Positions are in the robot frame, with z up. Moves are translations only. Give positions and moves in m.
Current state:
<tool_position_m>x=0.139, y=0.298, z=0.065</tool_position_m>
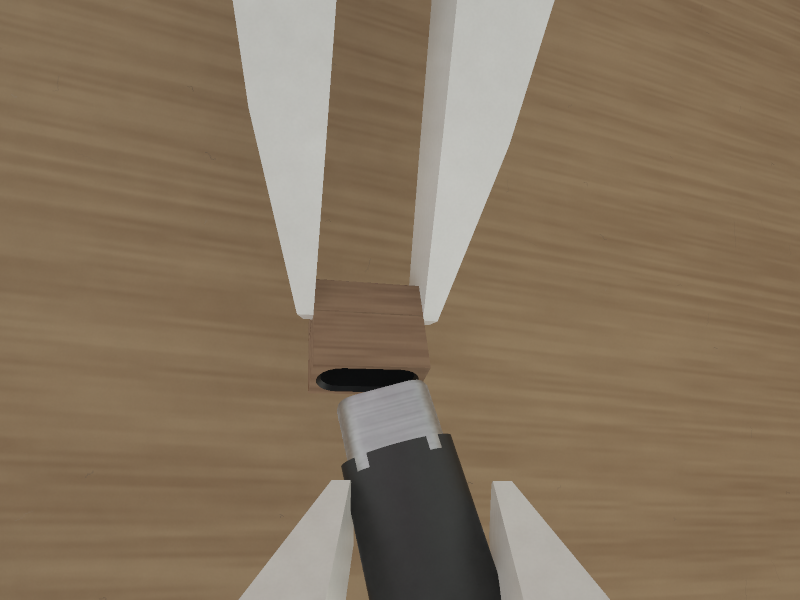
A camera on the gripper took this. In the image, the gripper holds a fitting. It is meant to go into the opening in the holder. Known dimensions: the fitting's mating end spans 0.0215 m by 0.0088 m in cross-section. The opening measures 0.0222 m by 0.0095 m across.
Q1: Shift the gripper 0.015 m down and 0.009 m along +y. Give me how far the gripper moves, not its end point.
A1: x=0.000, y=0.009, z=-0.015
